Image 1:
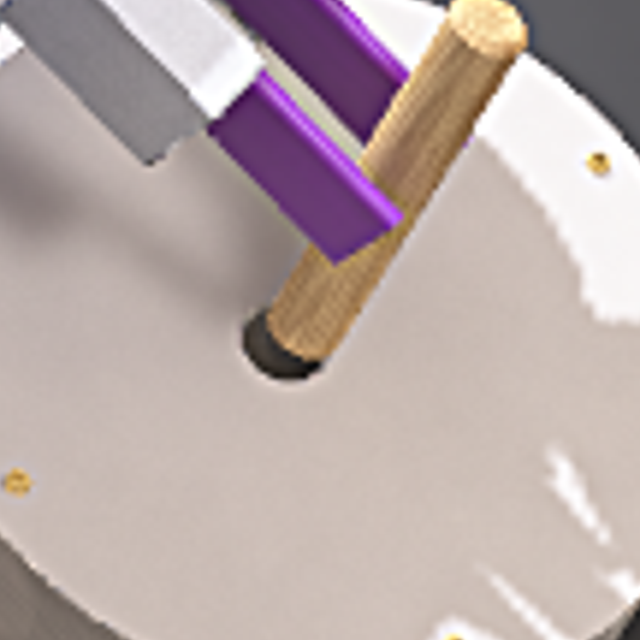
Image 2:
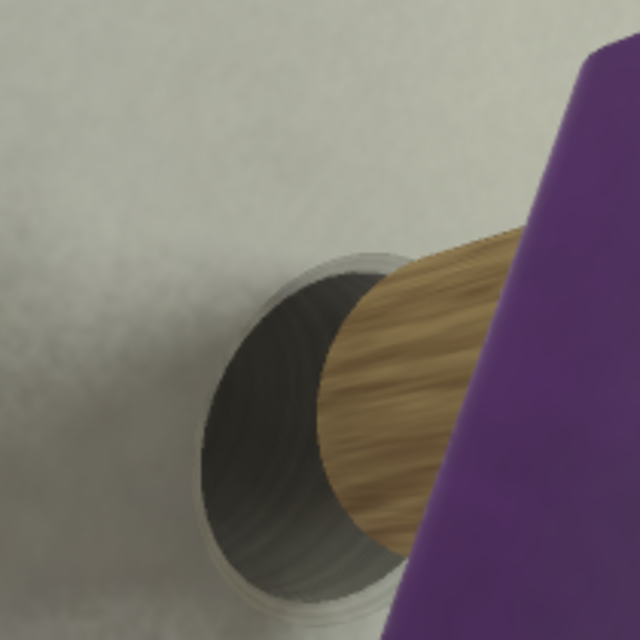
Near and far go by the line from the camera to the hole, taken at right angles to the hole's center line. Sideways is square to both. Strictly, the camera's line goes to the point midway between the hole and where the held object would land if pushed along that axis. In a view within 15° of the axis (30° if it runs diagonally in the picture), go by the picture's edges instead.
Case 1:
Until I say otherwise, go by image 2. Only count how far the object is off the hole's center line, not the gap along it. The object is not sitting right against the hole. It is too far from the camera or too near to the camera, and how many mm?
Too far from the camera, by 0.7 mm.
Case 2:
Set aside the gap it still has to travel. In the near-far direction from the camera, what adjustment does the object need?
Move it nearer the camera.
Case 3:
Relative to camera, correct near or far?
Near
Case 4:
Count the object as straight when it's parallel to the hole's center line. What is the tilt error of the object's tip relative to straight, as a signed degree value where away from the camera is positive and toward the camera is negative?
+11.8°
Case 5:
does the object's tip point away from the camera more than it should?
yes
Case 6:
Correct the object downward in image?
Yes
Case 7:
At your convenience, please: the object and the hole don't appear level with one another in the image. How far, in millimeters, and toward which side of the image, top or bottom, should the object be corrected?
Toward the bottom, 1.6 mm
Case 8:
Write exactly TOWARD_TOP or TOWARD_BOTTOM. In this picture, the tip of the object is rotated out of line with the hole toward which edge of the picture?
TOWARD_BOTTOM
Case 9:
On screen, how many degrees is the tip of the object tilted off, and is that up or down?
7.3°, down
